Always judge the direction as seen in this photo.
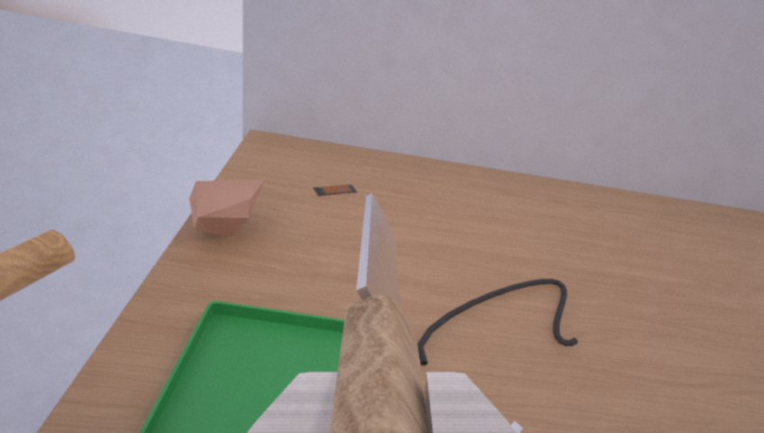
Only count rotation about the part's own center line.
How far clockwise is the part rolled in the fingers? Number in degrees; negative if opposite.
-25.0
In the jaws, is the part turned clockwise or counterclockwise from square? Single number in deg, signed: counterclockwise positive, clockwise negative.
25.0
